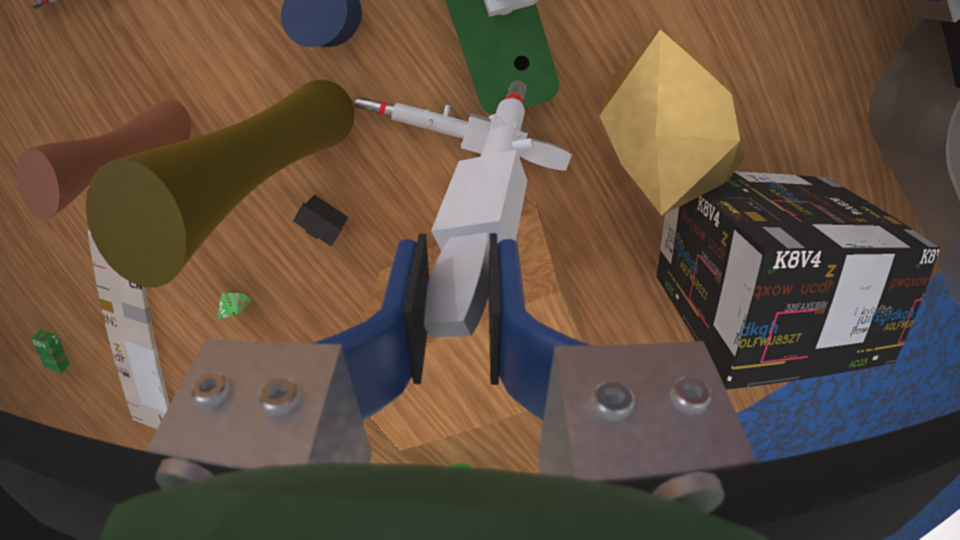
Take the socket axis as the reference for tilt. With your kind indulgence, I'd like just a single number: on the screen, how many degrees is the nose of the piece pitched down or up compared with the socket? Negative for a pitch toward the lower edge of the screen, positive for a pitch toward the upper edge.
+19°

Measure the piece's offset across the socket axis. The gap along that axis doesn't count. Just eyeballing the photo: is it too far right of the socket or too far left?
It's too far left.

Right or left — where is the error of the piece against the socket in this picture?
Left

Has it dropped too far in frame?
Yes

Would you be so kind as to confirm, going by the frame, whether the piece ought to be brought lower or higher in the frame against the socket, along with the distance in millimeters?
Higher, 6 mm

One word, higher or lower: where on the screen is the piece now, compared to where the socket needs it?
lower

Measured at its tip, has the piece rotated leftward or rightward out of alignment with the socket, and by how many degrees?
Rightward, 10°

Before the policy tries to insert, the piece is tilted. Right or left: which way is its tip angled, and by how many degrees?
Right, 10 degrees
